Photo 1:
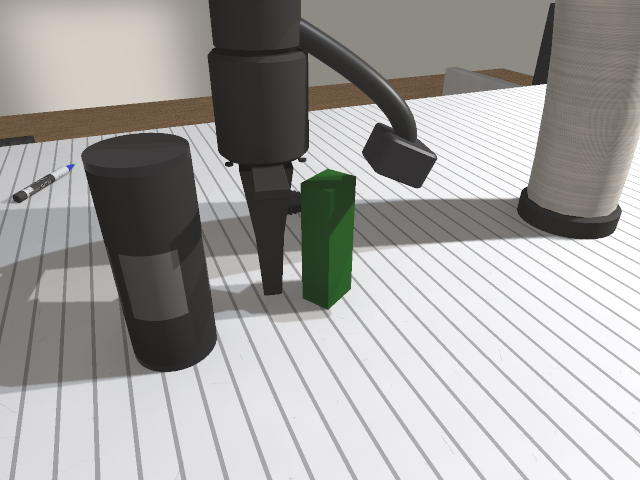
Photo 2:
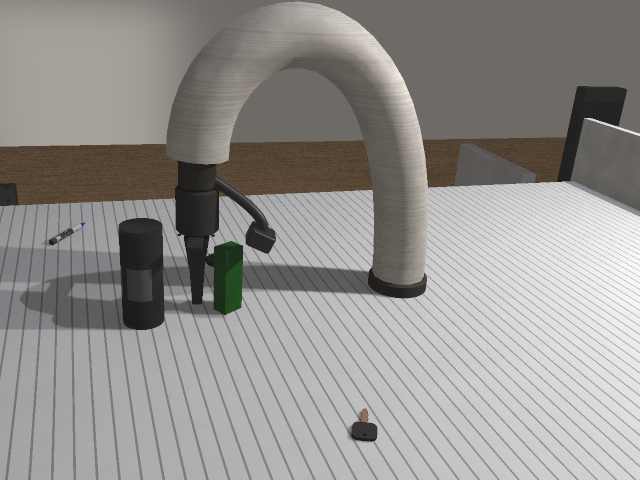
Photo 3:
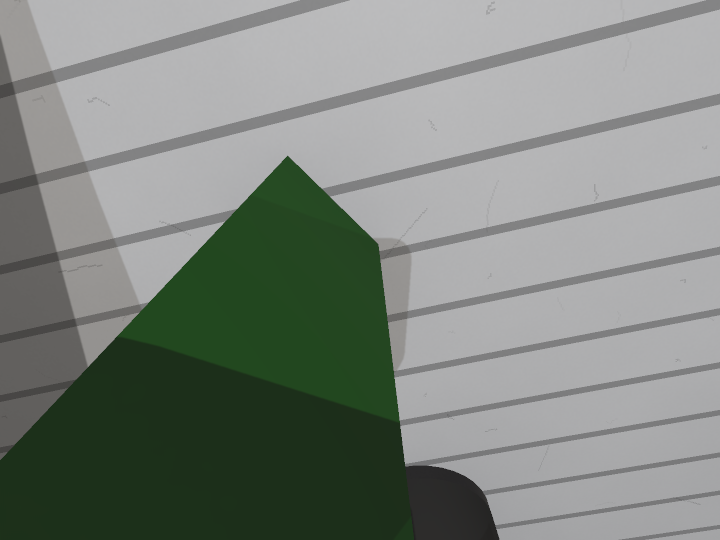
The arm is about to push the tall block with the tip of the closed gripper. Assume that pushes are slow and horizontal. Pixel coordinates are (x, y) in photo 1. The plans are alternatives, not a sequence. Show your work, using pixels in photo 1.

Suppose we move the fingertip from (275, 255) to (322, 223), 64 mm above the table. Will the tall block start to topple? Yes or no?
Center of mass: (327, 240)
The push is 64 mm up, and the edge of the base is 16 mm past the center of mass.
Tipping takes table friction over about 0.2, and most tables have more.
Answer: Yes

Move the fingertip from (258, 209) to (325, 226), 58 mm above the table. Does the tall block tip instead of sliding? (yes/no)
Center of mass: (327, 240)
The push is 58 mm up, and the edge of the base is 12 mm past the center of mass.
Tipping takes table friction over about 0.2, and most tables have more.
Answer: yes
